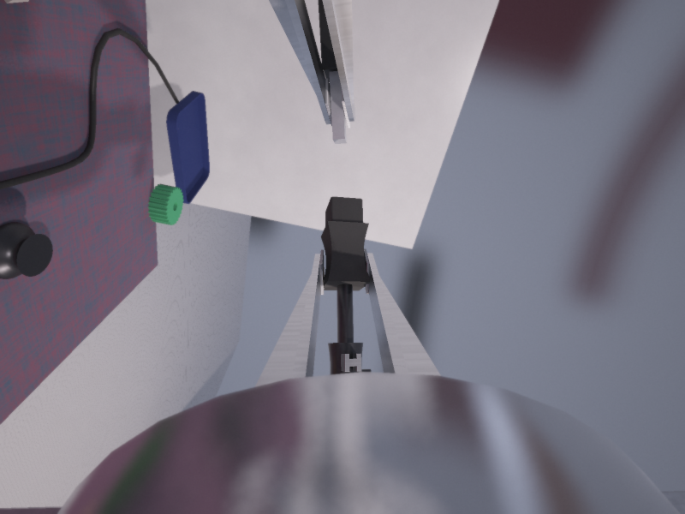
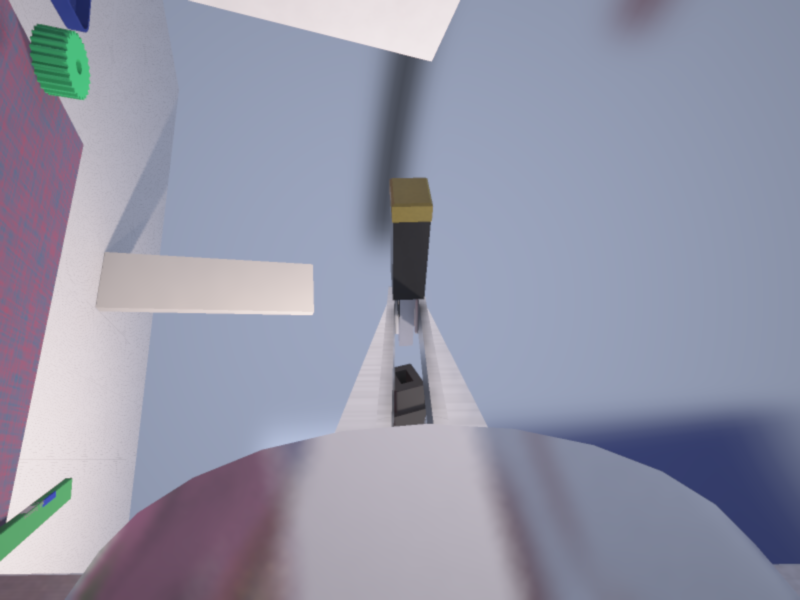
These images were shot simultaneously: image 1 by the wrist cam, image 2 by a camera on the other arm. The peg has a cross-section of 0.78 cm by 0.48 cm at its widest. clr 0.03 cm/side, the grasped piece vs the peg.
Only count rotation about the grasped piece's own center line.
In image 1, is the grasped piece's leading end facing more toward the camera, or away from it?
away

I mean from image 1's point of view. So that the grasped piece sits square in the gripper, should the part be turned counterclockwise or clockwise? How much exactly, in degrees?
11° counterclockwise
